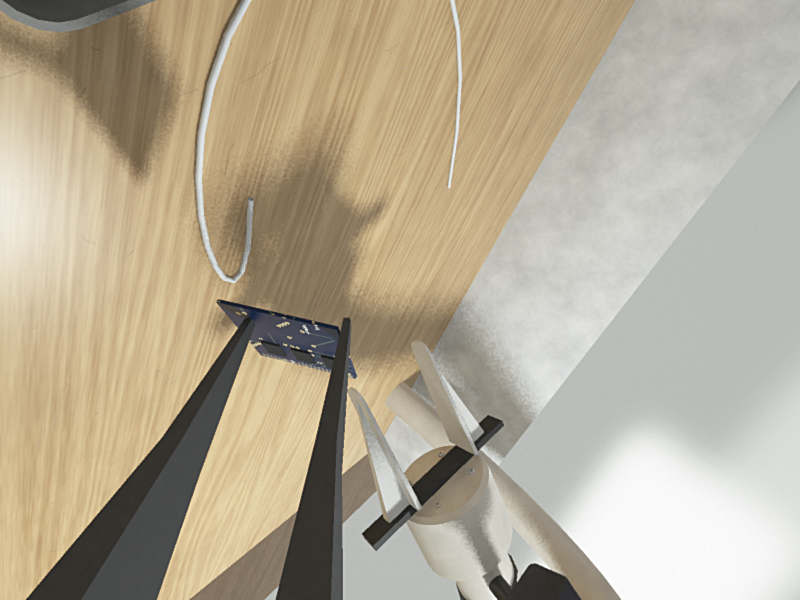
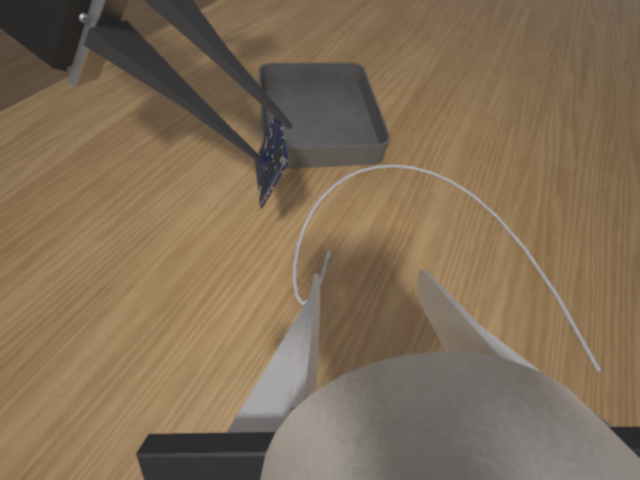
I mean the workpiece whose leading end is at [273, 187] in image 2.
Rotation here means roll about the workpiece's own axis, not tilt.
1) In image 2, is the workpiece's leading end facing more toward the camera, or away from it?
toward
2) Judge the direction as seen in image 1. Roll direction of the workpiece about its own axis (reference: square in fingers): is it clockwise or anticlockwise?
clockwise
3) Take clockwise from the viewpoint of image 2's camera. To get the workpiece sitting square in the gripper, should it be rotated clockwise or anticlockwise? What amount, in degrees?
clockwise, 15°
